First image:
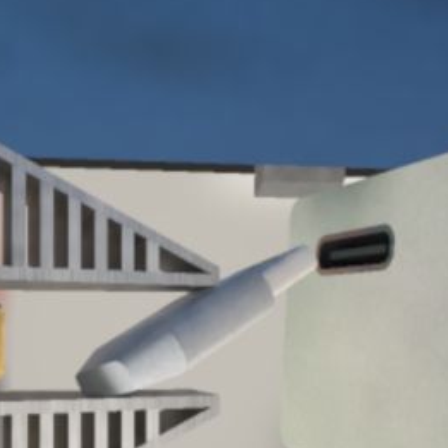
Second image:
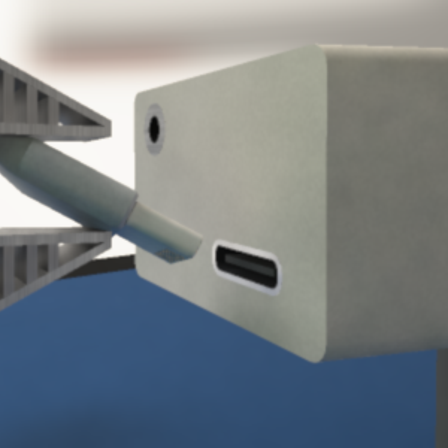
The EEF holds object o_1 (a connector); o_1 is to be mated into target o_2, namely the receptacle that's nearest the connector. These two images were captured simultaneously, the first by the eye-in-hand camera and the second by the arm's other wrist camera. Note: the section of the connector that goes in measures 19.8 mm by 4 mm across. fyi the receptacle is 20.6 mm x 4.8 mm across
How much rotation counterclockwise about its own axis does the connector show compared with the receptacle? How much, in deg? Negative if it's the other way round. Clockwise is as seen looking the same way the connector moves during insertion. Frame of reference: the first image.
9
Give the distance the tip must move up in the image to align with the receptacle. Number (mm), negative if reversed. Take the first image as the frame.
4
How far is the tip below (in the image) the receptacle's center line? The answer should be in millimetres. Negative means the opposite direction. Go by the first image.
4
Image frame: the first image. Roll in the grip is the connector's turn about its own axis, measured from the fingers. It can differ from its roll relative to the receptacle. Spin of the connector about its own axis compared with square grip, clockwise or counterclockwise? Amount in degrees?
11° counterclockwise
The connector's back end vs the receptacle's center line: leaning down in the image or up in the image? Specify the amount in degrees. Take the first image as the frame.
26° down
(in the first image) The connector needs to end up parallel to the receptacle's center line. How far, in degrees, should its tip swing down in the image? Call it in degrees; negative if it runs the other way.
26
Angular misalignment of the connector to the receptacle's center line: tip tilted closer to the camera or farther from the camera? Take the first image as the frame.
Farther
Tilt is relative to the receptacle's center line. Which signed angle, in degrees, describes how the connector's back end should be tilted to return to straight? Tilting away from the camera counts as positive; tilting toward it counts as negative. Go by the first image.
+23°
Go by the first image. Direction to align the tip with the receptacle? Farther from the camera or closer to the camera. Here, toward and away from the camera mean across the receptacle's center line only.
Closer
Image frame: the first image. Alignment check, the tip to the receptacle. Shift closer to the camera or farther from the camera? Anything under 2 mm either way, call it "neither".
Closer
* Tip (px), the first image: (272, 270)
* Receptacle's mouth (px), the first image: (351, 251)
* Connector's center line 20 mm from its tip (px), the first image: (185, 327)
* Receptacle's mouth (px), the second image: (243, 265)
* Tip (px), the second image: (186, 251)
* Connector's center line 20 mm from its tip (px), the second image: (79, 195)
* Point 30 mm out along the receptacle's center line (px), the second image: (79, 276)
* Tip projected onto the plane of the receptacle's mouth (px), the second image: (253, 247)
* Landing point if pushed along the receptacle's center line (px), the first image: (340, 275)
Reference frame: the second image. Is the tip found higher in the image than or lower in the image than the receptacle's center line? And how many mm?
3 mm higher
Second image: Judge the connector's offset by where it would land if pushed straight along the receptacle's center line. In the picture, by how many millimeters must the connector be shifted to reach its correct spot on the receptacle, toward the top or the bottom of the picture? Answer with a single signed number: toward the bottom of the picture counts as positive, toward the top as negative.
+3 mm
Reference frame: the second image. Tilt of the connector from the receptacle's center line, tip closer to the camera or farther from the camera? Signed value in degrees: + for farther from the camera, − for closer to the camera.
-15
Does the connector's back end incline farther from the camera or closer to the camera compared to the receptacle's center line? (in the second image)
Farther
